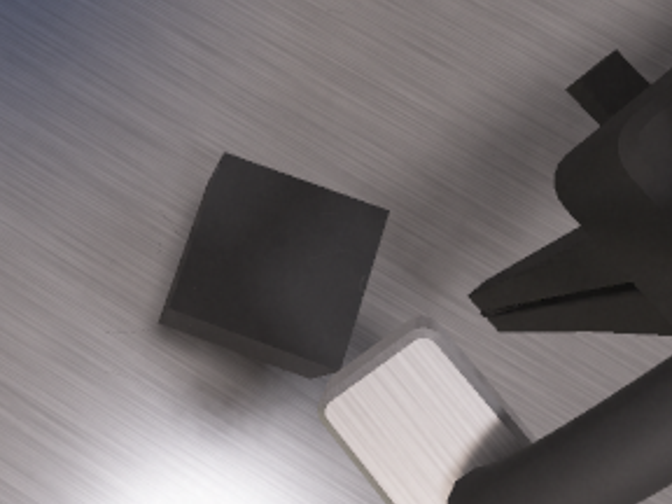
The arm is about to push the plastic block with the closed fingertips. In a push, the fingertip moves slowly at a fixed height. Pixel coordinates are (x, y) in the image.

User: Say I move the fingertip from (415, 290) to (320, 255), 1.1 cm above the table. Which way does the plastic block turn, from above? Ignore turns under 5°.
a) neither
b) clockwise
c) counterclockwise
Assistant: c
